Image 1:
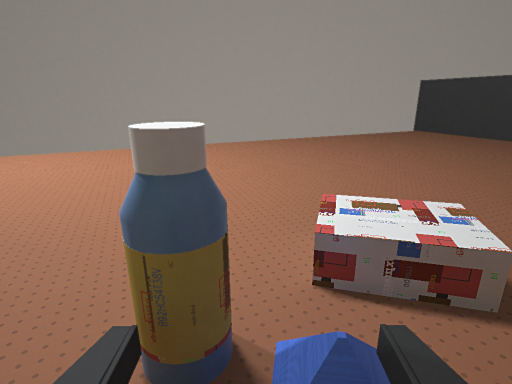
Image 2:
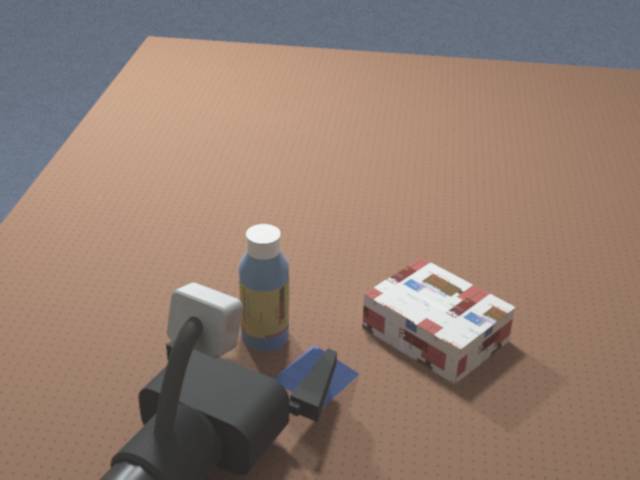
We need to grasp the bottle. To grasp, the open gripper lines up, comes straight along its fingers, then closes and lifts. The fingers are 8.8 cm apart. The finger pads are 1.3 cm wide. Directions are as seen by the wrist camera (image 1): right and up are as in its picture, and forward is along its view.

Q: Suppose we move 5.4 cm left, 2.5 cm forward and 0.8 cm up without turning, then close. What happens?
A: It's held firmly, and lifts cleanly.

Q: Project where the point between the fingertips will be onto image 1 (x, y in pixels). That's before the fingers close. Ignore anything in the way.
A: (138, 295)

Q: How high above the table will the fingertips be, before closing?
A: 3.4 cm

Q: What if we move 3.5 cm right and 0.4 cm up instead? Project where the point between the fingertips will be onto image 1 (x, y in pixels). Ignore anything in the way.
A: (354, 327)
